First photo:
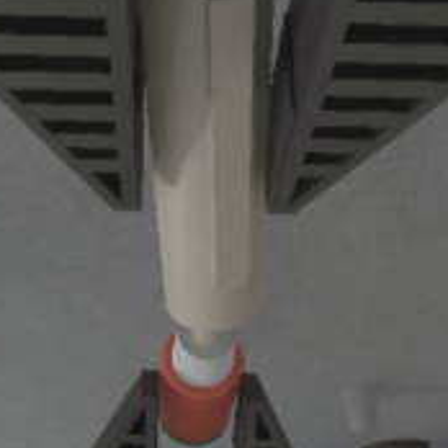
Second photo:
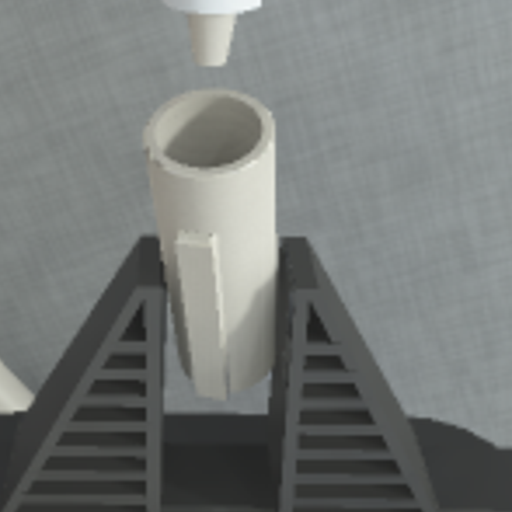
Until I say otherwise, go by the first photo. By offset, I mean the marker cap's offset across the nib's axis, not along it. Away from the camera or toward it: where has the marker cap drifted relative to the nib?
Toward it
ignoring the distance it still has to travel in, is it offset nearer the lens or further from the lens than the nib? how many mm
nearer the lens, 2.3 mm
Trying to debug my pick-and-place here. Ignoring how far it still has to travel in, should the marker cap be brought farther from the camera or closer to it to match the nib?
Farther
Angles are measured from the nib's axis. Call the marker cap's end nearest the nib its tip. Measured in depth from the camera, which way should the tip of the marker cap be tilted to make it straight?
Away from the camera
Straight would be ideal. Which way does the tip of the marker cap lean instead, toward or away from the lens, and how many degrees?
Toward the lens, 19.4°
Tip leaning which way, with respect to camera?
Toward the camera.
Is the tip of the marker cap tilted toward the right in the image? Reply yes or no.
yes
